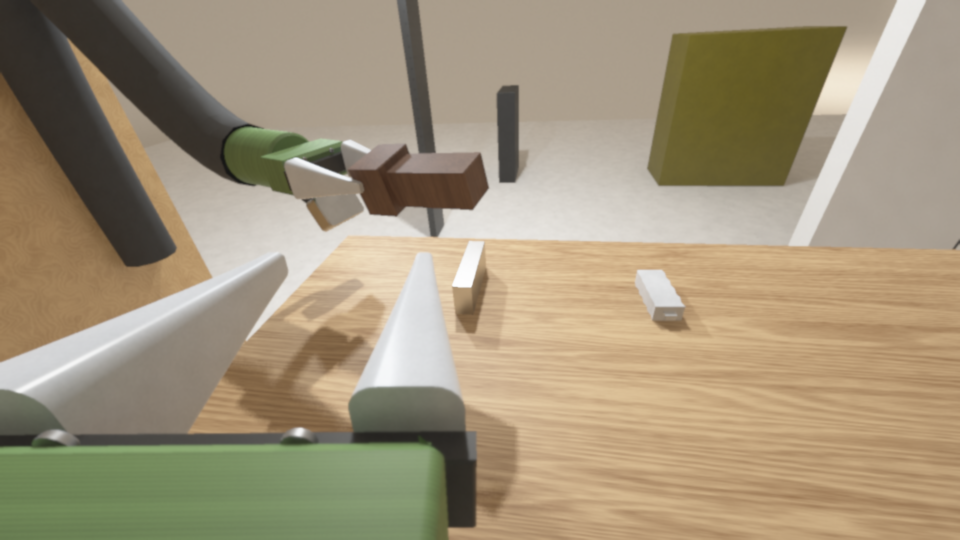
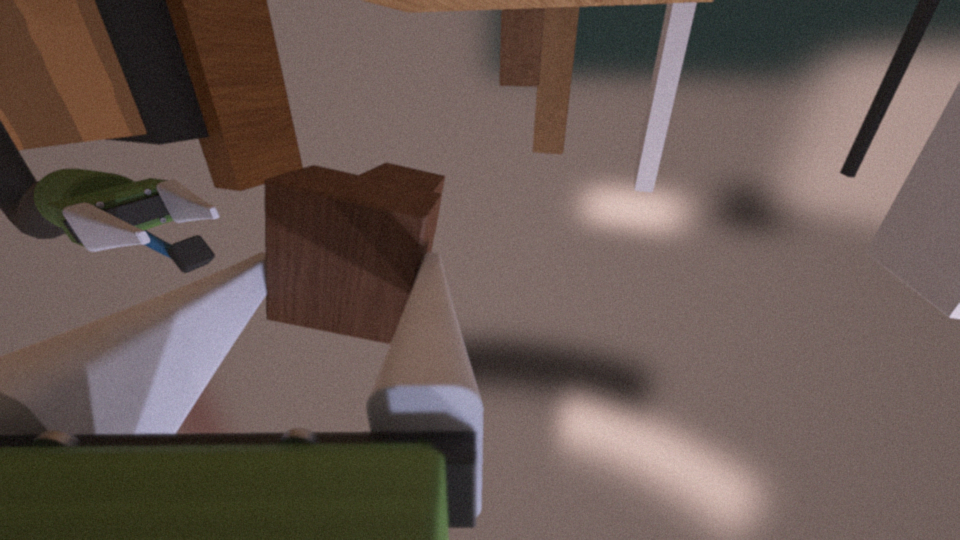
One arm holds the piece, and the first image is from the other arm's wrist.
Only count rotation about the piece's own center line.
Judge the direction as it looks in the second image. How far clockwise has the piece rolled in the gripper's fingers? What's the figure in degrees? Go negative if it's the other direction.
+11.8

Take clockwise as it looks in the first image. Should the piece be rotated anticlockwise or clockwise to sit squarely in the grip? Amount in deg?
11.8 degrees clockwise

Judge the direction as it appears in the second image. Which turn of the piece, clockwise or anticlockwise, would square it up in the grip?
Anticlockwise

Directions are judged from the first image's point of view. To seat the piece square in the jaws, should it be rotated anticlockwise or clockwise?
Clockwise
